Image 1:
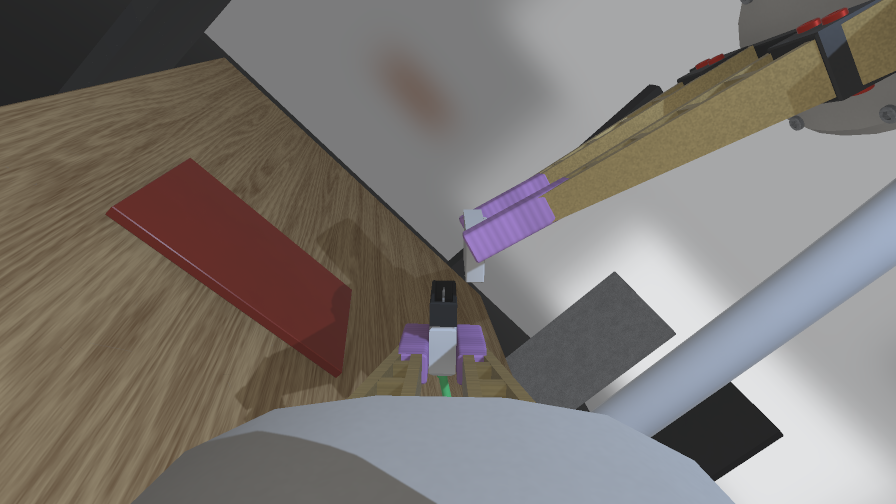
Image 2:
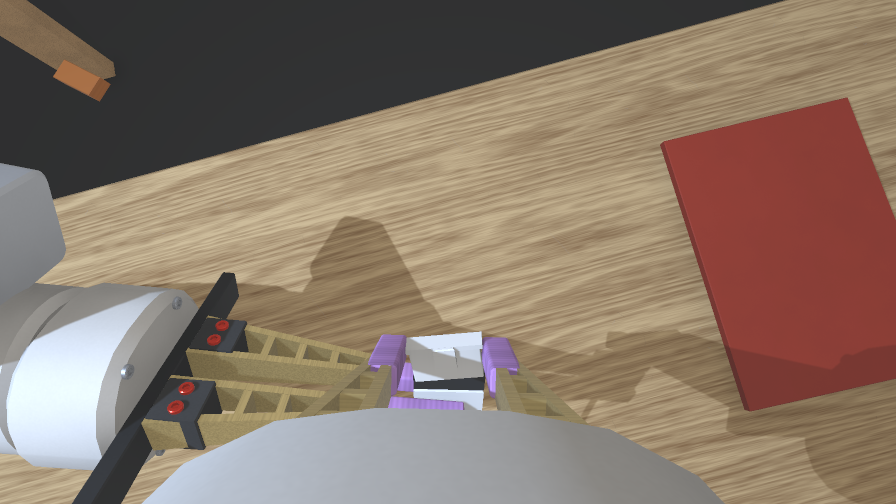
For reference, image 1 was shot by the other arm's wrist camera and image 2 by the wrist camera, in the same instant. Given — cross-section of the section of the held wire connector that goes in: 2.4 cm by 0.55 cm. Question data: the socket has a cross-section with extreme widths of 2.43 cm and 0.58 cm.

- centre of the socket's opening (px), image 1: (443, 290)
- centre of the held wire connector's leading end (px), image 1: (472, 268)
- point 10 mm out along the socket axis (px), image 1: (444, 260)
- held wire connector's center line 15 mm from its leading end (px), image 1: (474, 223)
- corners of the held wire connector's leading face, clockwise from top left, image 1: (463, 255), (479, 255), (484, 283), (465, 283)
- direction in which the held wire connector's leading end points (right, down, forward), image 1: [-0.01, 0.94, 0.34]
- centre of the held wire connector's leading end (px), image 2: (449, 373)
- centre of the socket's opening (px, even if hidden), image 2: (449, 368)
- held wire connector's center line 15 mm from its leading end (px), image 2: (443, 343)
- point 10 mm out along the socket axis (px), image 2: (450, 349)
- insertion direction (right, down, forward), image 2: [-0.02, 0.82, 0.58]
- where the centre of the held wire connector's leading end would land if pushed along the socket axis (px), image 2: (449, 387)
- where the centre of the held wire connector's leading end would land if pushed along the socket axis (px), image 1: (472, 291)

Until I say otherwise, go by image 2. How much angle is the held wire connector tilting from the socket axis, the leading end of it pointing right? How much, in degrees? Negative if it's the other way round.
8

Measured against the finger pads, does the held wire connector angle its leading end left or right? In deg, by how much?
right, 8°

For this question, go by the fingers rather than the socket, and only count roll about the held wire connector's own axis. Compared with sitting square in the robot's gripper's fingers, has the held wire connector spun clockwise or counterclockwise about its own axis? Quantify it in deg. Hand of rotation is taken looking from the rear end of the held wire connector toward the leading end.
0°

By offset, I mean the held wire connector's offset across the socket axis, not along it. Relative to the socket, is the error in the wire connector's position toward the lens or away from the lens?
Toward the lens

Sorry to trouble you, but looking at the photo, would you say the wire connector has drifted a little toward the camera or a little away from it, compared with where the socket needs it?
toward

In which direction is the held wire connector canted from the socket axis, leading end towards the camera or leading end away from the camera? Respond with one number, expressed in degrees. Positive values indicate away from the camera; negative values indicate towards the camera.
0

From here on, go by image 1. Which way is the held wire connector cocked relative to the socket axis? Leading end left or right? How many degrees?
0°
